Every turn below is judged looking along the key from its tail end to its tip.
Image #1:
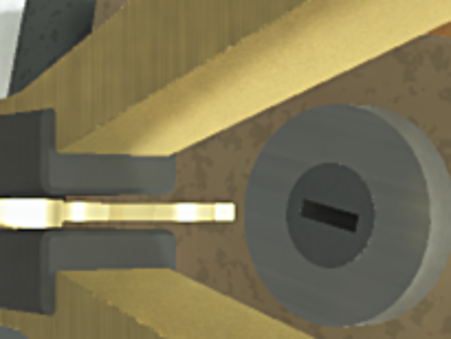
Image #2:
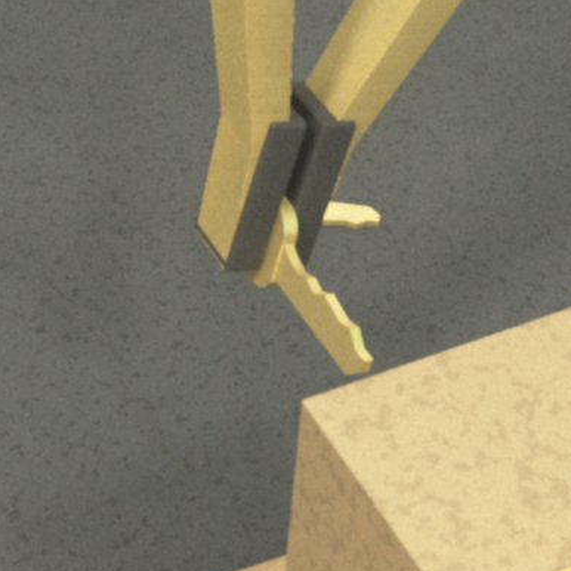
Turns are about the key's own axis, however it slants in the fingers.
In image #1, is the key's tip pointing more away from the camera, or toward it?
Away
